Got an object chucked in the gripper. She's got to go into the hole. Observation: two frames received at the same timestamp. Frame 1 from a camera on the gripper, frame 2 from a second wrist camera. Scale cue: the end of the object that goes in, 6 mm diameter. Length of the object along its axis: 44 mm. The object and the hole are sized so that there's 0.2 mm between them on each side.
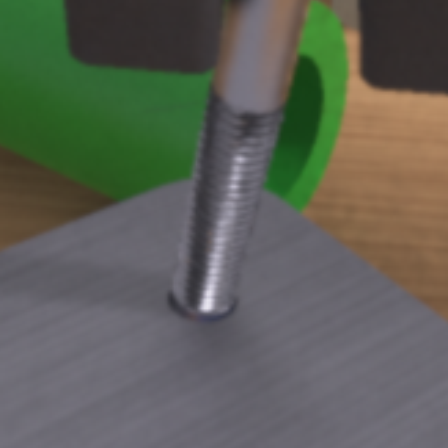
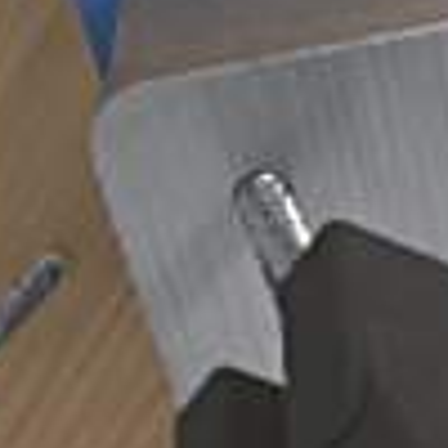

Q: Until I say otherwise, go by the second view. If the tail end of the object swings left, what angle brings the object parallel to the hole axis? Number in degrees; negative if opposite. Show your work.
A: Tip at (262, 198)
10 mm back along its center line: (285, 251)
If it were straight, that would be at (263, 258)
The difference has a component of 22.1 px right
At about 9.88 px/mm, that's 22.1 / 9.88 = 2.2 mm
Its tail end leans asin(2.2 / 10) = 13° that way, so its tip points left
Answer: 13
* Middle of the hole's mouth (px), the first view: (202, 299)
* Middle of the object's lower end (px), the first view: (203, 291)
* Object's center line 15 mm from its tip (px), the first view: (231, 167)
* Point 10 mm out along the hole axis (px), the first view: (201, 205)
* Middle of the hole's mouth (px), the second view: (263, 195)
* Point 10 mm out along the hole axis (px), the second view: (263, 254)
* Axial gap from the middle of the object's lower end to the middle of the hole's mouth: 0.8 mm
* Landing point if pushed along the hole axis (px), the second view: (262, 194)
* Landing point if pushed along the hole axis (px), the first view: (203, 298)
